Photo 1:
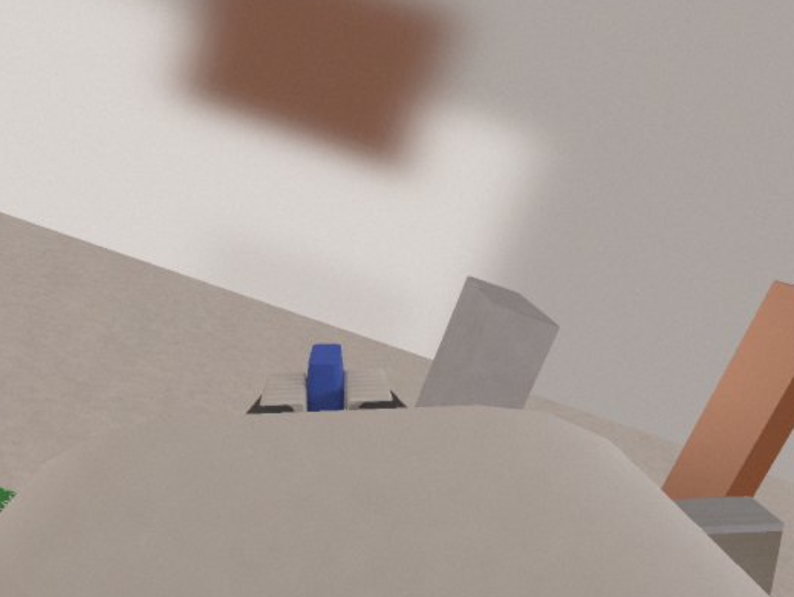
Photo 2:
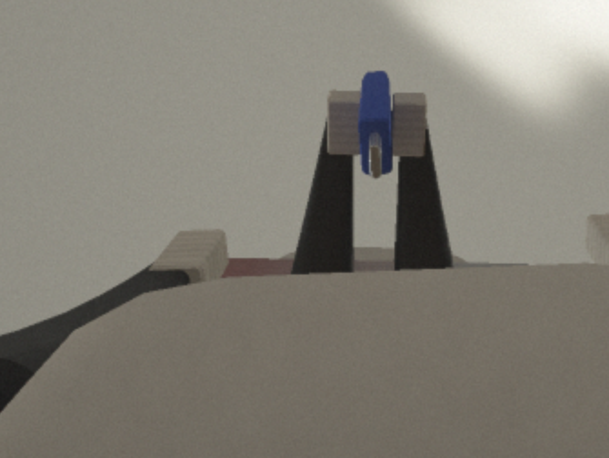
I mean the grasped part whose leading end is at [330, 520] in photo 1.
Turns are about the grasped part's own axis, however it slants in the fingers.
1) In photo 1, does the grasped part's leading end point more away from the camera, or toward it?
Away
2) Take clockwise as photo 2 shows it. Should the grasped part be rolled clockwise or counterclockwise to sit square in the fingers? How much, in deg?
Clockwise, 5°
